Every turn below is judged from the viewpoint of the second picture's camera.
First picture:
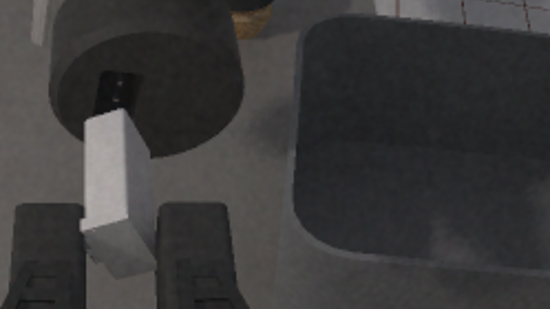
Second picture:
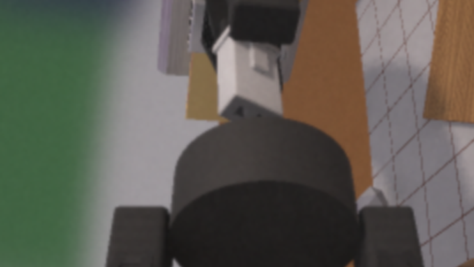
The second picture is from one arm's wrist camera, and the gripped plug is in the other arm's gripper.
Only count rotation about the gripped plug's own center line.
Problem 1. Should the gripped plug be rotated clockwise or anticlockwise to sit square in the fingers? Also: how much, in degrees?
anticlockwise, 24°
